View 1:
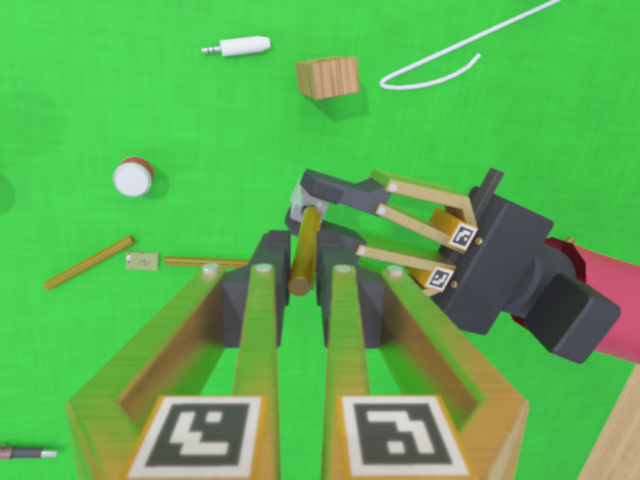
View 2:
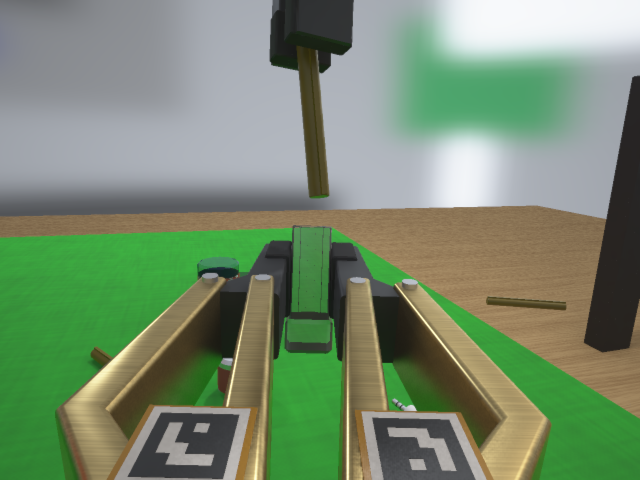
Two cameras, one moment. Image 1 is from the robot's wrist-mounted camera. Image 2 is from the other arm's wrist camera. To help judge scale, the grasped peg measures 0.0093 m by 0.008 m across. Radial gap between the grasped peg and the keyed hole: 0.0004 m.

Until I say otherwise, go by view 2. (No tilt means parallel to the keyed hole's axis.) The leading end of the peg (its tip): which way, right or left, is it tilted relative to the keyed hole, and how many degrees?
Right, 7°
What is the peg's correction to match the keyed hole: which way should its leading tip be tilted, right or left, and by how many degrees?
Left, 7 degrees
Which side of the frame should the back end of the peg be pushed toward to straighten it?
Right
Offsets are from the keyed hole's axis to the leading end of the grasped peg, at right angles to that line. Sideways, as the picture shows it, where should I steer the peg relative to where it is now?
Further left
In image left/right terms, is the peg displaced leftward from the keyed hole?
No
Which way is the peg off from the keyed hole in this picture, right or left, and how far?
Right, 2.4 mm
